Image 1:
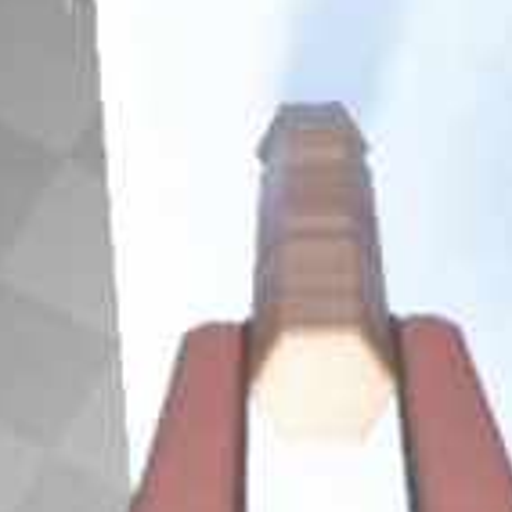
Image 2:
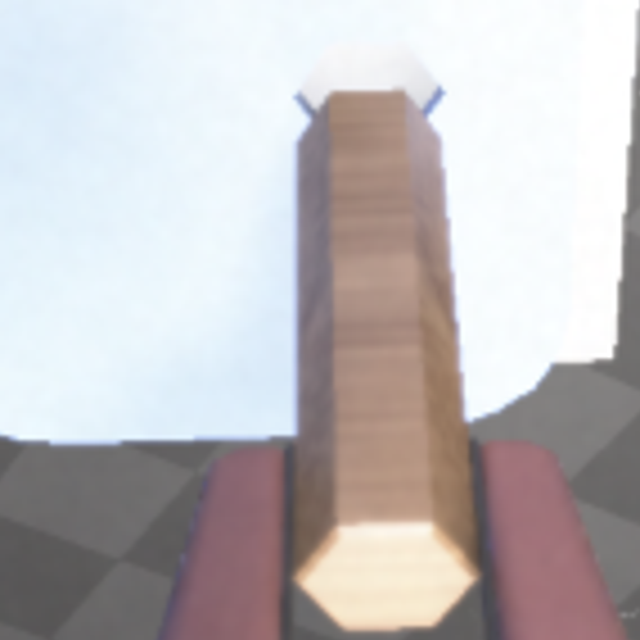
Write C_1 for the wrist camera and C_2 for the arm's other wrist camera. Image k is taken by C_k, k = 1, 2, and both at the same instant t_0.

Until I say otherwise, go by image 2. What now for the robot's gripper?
It's lined up and straight, so push it straight in.
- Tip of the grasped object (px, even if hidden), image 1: (315, 171)
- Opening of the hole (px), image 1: (312, 150)
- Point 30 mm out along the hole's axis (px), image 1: (316, 260)
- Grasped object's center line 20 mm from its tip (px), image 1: (317, 245)
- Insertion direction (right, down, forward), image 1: [0.03, -0.26, 0.96]
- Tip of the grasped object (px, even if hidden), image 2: (368, 136)
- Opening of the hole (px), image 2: (369, 95)
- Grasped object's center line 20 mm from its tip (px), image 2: (375, 291)
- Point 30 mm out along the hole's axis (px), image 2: (378, 327)
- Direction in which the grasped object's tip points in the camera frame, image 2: [0.01, -0.59, 0.80]
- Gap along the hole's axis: 6.1 mm
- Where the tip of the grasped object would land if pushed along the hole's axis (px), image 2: (367, 94)
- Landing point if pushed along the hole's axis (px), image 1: (314, 151)
